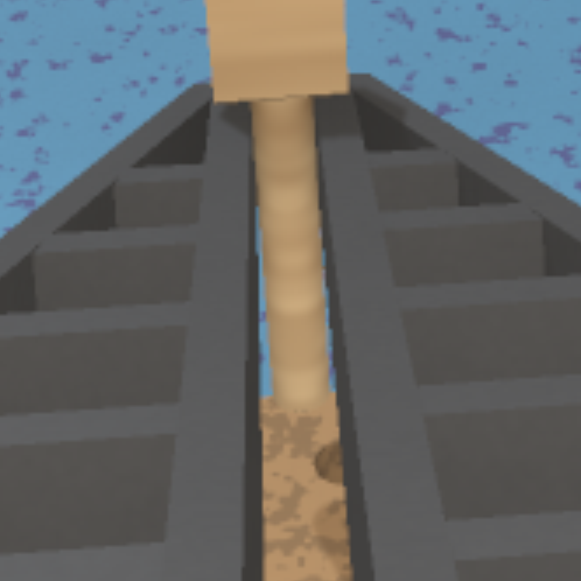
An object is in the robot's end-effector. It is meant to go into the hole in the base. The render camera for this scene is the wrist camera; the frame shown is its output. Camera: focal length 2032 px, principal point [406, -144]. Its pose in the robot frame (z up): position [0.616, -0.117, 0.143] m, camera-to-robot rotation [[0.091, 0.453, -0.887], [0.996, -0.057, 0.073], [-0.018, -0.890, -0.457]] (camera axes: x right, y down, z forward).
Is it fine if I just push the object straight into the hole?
Not yet. Shift the object 3.4 mm right and 0.6 mm towards the camera. Then push it straight in.

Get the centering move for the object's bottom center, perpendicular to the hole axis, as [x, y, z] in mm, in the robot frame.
[0.6, 3.4, 0.0]

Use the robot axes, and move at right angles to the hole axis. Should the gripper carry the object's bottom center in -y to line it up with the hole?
no

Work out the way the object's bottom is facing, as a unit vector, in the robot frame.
[0.00, 0.01, -1.00]

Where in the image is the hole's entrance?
[344, 462]

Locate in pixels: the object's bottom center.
[301, 398]

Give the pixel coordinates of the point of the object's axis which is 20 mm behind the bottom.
[289, 213]

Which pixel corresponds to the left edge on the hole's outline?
[313, 464]

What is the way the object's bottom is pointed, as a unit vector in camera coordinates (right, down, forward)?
[0.03, 0.89, 0.46]

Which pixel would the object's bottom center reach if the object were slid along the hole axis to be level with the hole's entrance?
[305, 460]
